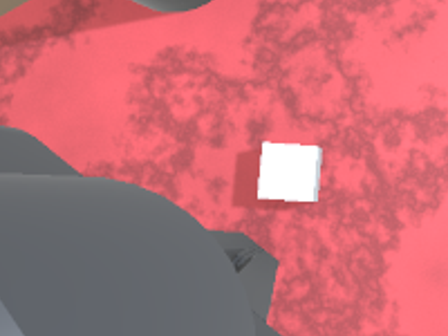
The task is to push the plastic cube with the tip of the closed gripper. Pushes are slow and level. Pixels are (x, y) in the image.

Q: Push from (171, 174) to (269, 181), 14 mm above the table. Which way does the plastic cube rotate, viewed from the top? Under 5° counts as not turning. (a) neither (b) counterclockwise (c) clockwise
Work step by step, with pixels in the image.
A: In the image, it goes mostly right.
The center of mass is at (291, 172).
The push's line passes below the center of mass.
Pushing right, below the center of mass, turns it counterclockwise.
Answer: b
